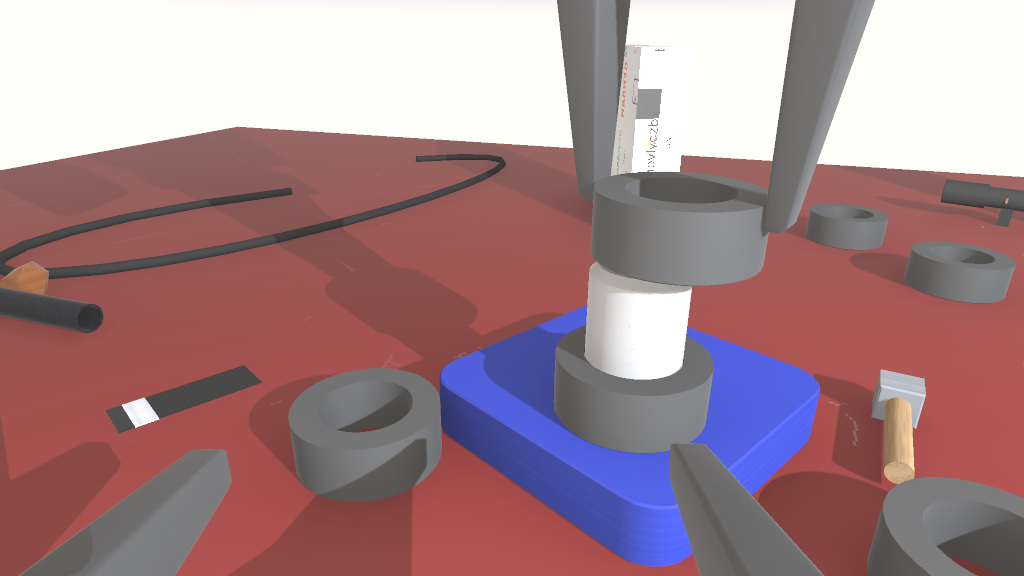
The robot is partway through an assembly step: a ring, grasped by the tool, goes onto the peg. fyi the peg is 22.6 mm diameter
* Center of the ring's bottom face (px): (674, 255)
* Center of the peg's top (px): (641, 264)
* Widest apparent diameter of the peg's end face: 86 px
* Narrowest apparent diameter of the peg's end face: 28 px
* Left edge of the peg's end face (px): (599, 260)
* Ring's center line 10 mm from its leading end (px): (678, 210)
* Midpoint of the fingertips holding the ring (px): (678, 212)
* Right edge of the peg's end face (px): (684, 268)
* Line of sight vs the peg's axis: 70°
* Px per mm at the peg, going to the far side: 1.5
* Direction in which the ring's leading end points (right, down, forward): [-0.01, 0.93, 0.38]
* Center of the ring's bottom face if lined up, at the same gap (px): (642, 253)
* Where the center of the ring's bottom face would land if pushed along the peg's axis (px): (672, 266)
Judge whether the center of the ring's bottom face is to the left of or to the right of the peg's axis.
Right
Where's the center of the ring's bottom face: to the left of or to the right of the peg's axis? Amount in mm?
Right, 7 mm
